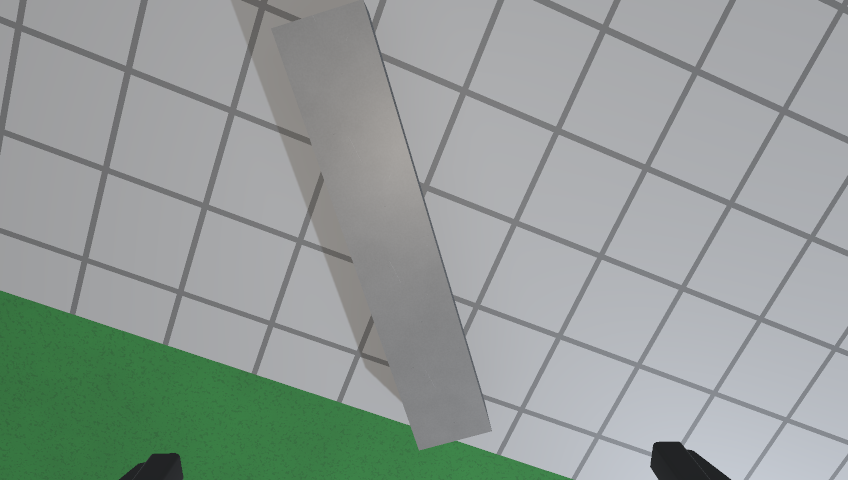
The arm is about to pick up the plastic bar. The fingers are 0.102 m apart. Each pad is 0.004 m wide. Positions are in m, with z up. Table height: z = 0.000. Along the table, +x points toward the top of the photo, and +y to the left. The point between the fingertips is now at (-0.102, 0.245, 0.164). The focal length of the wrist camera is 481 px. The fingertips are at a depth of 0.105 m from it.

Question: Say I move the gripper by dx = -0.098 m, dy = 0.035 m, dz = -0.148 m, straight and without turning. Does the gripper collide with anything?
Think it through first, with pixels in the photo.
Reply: Path of the gripper's tip: (418, 459) to (355, 422)
Height above the table: 0.164 m to 0.016 m
After 0.166 m, a finger hits the plastic bar at (453, 427).
Answer: Yes

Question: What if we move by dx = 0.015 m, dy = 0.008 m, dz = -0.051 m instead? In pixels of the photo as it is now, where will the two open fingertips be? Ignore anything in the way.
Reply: (227, 307) and (554, 301)

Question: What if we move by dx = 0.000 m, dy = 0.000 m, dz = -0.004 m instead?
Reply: (191, 451) and (641, 440)

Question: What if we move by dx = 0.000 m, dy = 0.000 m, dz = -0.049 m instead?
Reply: (254, 354) and (577, 347)

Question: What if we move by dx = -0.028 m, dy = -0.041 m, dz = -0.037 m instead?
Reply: (385, 452) and (712, 445)

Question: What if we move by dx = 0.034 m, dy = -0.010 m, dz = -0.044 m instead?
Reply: (273, 254) and (627, 248)
